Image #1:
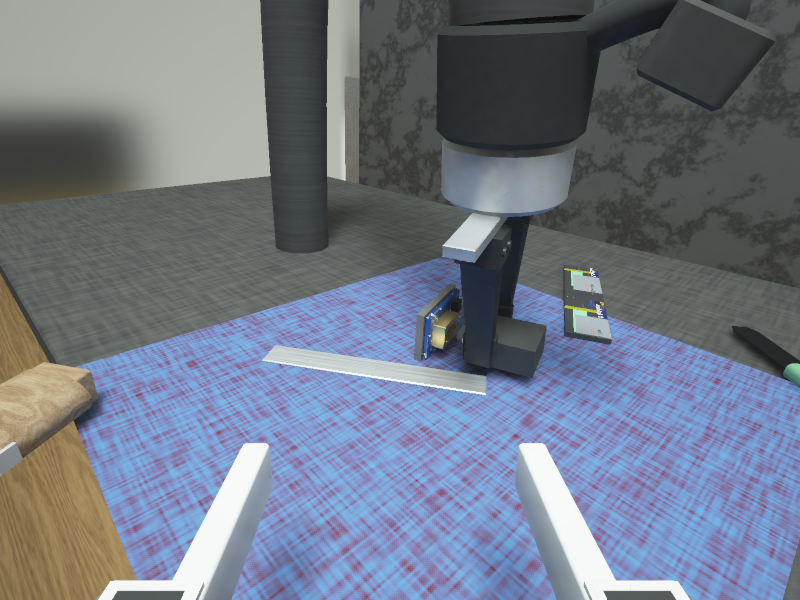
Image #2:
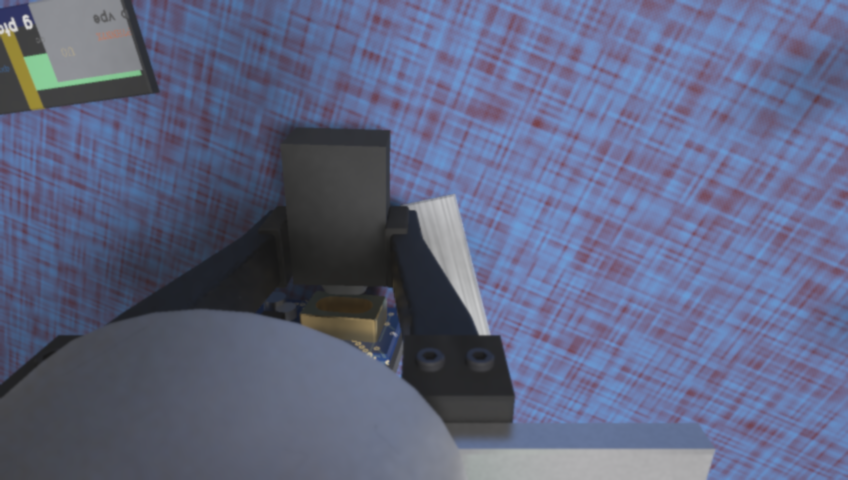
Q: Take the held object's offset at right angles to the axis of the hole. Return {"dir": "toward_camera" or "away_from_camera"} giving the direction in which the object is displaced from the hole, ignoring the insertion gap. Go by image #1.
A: {"dir": "toward_camera"}
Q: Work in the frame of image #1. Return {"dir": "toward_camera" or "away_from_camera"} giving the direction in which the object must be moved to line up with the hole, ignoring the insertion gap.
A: {"dir": "away_from_camera"}
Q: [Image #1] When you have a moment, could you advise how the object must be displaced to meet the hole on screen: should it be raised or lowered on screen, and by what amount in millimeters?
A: Lowered, 0.6 mm
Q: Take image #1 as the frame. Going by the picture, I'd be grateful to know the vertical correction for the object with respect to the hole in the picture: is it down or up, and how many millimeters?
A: Down, 0.6 mm
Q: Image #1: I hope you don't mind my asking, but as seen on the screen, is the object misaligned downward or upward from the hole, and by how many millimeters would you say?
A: Upward, 0.6 mm
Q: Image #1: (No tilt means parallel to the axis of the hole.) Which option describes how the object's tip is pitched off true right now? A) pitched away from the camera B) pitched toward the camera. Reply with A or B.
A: A
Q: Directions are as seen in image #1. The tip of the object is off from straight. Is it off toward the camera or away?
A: away
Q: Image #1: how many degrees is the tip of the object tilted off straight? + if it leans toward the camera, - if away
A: -3°
